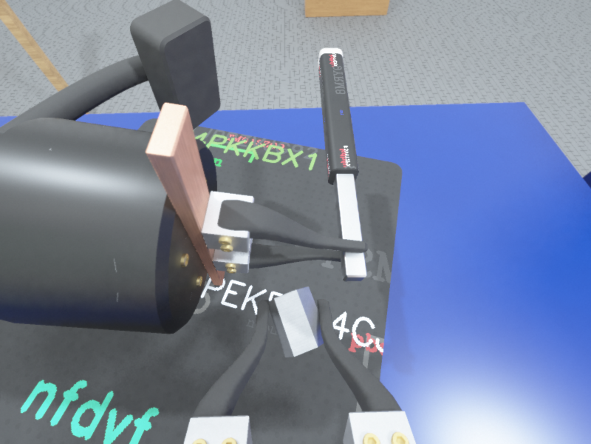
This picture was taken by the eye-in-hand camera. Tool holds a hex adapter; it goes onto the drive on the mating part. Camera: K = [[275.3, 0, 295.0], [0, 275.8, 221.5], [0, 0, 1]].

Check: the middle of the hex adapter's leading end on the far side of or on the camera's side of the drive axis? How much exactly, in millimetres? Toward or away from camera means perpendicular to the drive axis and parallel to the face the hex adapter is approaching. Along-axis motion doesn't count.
Far side, 5 mm
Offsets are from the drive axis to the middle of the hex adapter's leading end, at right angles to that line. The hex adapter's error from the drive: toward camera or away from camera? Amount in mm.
Away from camera, 5 mm.
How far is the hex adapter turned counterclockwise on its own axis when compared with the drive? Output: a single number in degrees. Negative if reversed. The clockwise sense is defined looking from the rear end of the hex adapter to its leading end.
+9
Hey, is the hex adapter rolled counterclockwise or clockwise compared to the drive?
Counterclockwise
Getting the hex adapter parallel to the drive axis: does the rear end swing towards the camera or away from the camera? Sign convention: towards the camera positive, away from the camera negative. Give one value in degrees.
+9
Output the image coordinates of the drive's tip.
[354, 279]
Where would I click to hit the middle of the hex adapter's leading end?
[287, 294]
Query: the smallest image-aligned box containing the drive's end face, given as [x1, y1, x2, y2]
[344, 277, 365, 281]
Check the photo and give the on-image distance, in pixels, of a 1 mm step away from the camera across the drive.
0.6
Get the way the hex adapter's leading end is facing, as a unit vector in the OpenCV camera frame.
[-0.36, -0.89, 0.30]
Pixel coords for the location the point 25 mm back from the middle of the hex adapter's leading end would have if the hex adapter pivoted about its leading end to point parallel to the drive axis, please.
[288, 352]
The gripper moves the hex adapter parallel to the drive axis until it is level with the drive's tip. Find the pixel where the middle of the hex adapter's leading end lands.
[287, 284]
